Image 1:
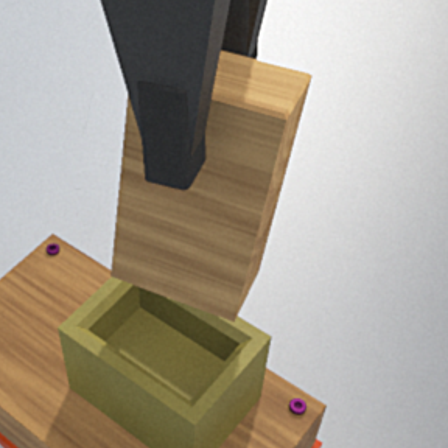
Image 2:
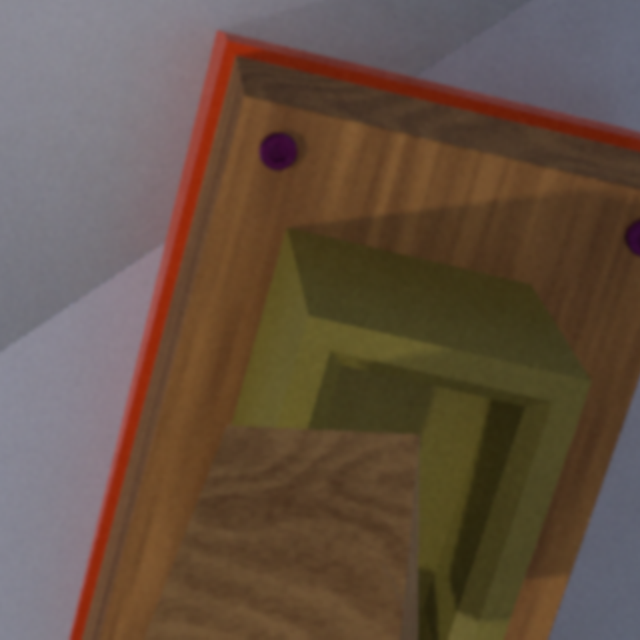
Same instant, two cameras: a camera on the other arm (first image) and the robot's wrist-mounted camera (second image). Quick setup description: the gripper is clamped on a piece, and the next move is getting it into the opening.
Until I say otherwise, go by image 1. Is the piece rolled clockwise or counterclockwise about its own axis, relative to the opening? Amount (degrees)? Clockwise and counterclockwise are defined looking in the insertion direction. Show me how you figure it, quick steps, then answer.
Across its tip, its midline runs from [129, 256] to [243, 297]
Matched to the opening, that would run from [137, 248] to [235, 307]
So it's rolled about 15° counterclockwise
Answer: counterclockwise, 15°
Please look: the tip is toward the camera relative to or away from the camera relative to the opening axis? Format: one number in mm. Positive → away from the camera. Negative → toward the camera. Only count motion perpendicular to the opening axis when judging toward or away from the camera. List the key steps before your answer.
Image 1: tip at [184, 276], opening at [162, 332]
Image 2: tip at [323, 570], opening at [394, 526]
Let g be the gap along the axis, d the offset away from image 1's camera, and s the offset to the right in image 1
s ≈ 5.3 mm
In image 1 it looks 13.1 mm out along the axis: 0.56 g + 0.82 d - 0.02 s = 13.1
In image 2 it looks -8.0 mm across the axis (right is positive): -0.99 d - 0.12 s = -8.0
Solving: g = 12.7 mm, d = 7.4 mm
Answer: 7.4
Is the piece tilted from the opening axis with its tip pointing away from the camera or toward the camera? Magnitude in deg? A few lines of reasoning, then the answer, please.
Tip at [184, 276]
50 mm back along its center line: [219, 88]
If it were straight, that would be at [188, 110]
The difference has a component of 25.4 px away from the camera
At about 3.33 px/mm, that's 25.4 / 3.33 = 7.6 mm
Its tail end leans asin(7.6 / 50) = 9° that way, so its tip points toward the camera
Answer: toward, 9°
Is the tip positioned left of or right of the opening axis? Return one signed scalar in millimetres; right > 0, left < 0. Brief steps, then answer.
Tip at [184, 276], opening at [162, 332]
Gap along the axis ≈ 12.6 mm
Pushed straight in, it lands at [184, 307]
Its miss has a component of 21.6 px right
Scale that way ≈ 4.07 px/mm
Offset = 21.6 / 4.07 = 5.3 mm
Answer: 5.3
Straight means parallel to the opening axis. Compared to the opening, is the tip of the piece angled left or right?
Left.
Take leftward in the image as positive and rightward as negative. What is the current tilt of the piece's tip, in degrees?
7°
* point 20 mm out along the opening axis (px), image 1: [161, 281]
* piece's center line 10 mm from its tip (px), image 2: [313, 618]
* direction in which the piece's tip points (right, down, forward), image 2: [0.20, -0.22, 0.95]
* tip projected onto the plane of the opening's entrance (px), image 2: [311, 510]
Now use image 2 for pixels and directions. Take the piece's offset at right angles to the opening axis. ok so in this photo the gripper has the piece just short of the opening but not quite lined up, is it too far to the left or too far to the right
too far to the left
